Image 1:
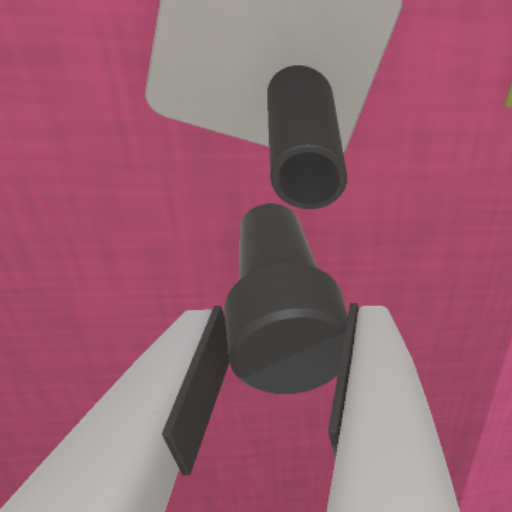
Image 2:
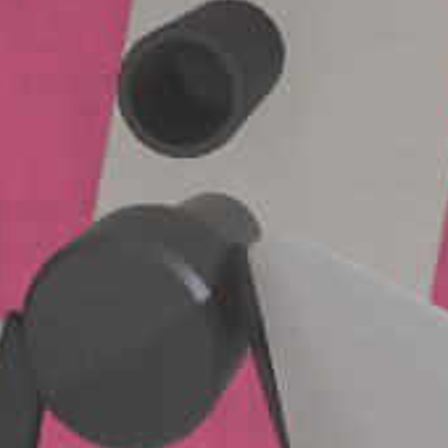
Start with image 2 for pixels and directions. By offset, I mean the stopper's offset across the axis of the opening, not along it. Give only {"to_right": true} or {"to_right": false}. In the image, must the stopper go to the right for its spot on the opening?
{"to_right": false}
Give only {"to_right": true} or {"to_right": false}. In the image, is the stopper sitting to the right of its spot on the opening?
{"to_right": true}
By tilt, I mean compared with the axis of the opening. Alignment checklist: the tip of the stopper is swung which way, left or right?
right
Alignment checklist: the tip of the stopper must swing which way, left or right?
left
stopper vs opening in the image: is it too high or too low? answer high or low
low
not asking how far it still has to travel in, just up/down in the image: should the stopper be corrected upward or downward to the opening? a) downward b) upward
b
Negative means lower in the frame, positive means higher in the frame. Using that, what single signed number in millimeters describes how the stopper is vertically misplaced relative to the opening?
-11.7 mm
